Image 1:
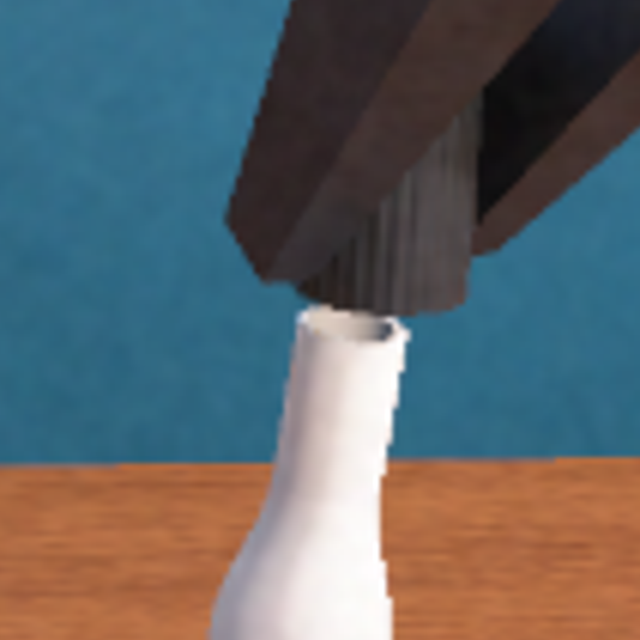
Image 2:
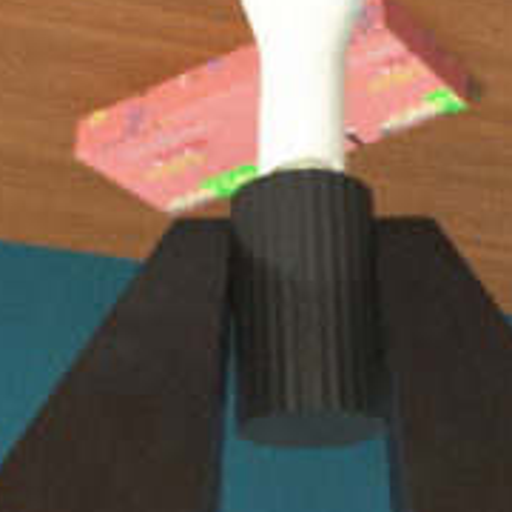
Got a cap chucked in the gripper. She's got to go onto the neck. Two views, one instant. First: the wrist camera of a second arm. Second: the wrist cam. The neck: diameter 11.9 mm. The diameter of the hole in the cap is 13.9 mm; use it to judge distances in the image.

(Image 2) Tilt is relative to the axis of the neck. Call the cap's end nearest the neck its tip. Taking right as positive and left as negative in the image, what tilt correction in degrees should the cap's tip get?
2.6°

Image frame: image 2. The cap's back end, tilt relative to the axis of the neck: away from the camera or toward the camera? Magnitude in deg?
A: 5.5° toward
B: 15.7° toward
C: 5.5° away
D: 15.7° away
C

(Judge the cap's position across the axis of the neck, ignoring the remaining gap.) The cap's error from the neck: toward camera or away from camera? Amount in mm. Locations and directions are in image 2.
Toward camera, 3 mm.

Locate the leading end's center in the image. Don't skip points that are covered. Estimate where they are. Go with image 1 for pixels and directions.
(379, 290)

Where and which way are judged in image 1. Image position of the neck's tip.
(352, 324)

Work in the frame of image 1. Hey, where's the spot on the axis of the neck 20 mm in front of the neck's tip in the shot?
(382, 149)

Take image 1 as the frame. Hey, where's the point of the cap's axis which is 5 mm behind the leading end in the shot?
(382, 246)

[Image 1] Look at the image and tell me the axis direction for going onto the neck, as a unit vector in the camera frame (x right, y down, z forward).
[-0.16, 0.95, 0.27]

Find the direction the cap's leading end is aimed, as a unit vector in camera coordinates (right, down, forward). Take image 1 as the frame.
[-0.06, 0.97, 0.23]

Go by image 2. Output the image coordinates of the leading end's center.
(301, 199)

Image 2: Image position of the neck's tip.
(302, 179)

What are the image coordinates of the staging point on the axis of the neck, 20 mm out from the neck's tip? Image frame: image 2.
(301, 312)

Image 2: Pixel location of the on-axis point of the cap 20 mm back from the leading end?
(307, 343)

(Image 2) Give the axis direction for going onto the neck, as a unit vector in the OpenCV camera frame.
[0.01, -0.89, 0.46]

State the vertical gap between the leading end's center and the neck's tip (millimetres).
5

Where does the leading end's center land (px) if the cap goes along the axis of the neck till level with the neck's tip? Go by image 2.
(301, 167)

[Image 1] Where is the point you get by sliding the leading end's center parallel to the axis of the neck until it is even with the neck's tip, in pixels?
(372, 334)
